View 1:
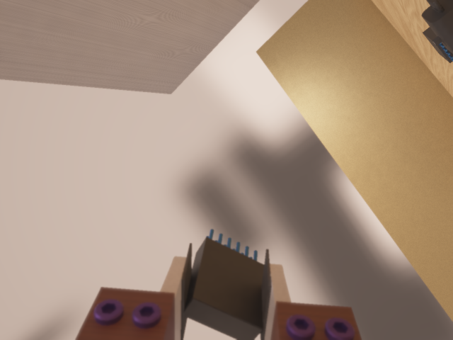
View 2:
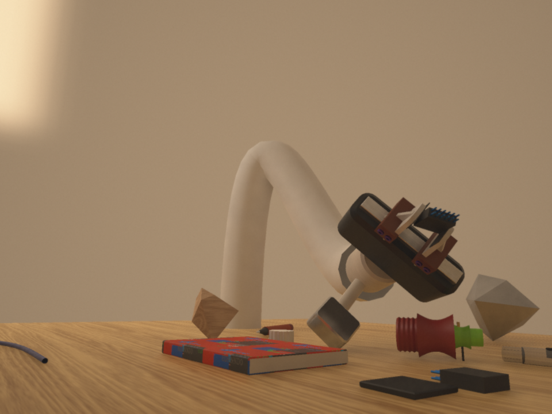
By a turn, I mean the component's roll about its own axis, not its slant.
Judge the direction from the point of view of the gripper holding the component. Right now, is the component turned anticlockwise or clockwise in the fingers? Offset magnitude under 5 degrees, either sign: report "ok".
clockwise
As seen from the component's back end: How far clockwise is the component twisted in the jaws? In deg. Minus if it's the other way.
25
